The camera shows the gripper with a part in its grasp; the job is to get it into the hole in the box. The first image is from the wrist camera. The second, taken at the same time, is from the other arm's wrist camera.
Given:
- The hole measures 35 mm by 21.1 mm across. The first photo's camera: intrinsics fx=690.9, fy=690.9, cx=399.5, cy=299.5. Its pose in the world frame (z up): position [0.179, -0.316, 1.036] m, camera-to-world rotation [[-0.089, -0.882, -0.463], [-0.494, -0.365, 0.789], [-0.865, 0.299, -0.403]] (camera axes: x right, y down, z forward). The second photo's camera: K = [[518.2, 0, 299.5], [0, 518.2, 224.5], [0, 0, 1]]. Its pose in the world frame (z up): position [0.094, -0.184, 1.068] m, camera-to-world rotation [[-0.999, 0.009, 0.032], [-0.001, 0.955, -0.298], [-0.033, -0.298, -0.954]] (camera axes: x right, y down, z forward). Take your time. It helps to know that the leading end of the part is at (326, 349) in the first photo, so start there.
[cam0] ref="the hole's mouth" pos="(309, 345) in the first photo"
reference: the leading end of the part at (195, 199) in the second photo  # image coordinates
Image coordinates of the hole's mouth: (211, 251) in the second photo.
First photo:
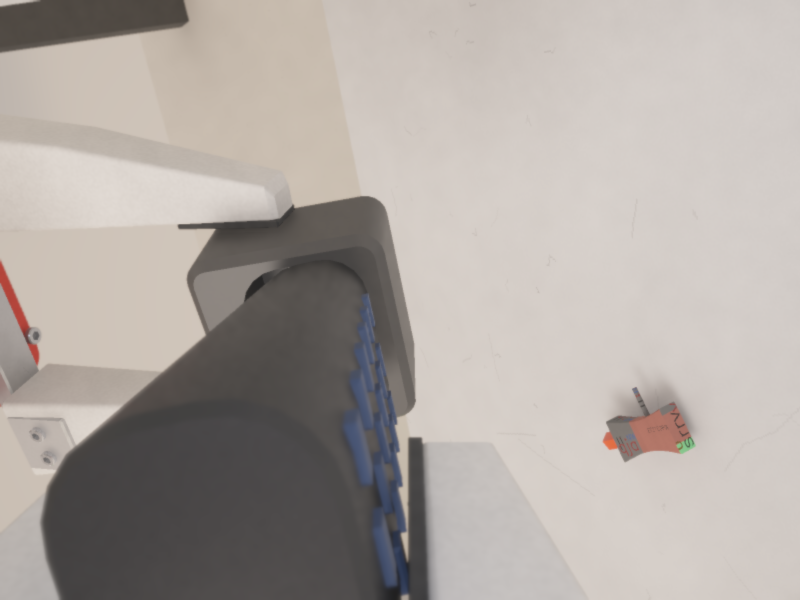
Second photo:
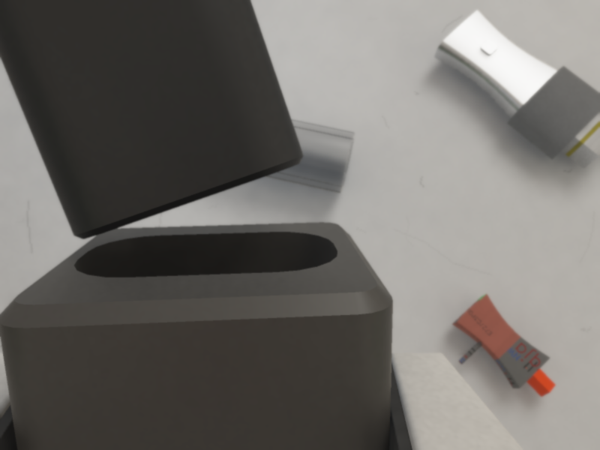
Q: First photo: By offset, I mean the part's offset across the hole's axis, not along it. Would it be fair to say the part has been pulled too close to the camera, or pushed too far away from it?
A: pulled
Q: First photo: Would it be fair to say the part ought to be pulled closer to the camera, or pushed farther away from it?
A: pushed
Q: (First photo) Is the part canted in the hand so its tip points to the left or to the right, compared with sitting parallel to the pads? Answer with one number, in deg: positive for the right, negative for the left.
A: -2
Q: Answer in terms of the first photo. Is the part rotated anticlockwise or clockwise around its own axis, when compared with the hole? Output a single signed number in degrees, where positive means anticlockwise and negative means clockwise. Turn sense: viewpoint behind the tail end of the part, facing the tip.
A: 2
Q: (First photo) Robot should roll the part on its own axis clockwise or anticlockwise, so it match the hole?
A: clockwise
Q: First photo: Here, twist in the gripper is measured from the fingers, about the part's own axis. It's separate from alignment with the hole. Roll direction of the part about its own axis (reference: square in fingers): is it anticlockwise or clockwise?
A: anticlockwise
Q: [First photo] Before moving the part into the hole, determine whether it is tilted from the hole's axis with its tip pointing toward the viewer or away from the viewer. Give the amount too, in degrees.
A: away, 19°
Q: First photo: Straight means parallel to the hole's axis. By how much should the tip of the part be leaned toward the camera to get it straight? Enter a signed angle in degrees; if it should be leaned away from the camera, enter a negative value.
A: 19°
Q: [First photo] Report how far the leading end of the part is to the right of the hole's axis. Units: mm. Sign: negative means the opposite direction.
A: 3
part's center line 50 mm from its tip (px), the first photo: (295, 447)
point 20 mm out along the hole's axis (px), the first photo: (295, 406)
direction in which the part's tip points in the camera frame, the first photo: [-0.03, -0.16, 0.99]
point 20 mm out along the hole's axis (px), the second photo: (203, 104)
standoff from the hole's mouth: 7 mm
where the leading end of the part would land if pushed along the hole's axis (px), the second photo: (198, 243)
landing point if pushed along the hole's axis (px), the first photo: (330, 331)
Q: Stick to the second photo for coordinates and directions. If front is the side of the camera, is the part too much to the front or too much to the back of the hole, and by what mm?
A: Too much to the back, 5 mm.
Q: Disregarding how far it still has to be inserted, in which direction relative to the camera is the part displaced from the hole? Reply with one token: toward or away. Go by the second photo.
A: away
